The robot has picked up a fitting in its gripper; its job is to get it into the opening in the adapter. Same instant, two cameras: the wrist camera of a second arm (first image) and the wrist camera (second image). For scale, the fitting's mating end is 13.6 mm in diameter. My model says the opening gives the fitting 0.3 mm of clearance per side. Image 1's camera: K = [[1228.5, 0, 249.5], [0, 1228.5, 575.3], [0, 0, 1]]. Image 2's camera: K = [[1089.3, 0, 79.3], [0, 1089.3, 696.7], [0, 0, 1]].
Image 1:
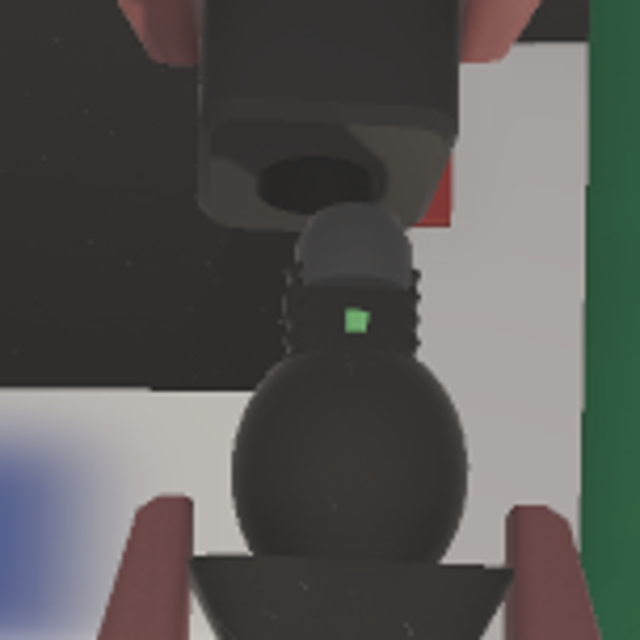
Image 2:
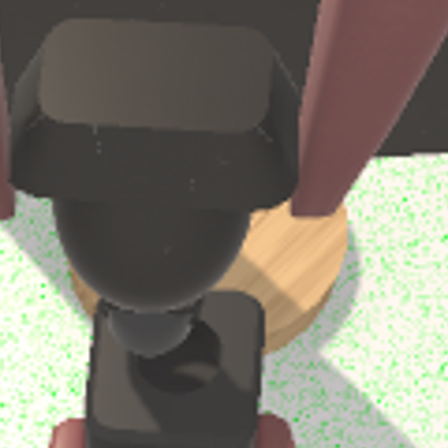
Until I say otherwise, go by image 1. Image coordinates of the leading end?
x=354, y=222

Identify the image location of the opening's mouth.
x=315, y=187

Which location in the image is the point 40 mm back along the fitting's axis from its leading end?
x=346, y=559

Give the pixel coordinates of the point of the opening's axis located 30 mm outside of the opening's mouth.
x=308, y=439

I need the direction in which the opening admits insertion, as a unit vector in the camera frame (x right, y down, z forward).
[0.03, -0.99, 0.17]

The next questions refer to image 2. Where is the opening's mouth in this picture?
x=178, y=353

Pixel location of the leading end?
x=149, y=327

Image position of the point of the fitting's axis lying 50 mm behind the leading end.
x=155, y=83

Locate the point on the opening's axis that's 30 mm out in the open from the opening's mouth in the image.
x=186, y=233

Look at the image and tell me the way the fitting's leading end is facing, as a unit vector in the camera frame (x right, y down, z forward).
[0.05, 0.23, 0.97]

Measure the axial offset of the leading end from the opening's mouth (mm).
3 mm

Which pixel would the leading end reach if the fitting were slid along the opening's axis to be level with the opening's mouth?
x=149, y=337

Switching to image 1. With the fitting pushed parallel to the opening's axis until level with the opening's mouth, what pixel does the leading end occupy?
x=354, y=199

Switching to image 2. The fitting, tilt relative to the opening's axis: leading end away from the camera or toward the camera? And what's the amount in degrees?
0°

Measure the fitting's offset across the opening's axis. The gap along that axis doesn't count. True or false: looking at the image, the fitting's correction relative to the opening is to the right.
True

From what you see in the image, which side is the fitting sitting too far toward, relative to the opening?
The left

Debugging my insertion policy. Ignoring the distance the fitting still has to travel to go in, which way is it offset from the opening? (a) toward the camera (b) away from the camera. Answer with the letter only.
b
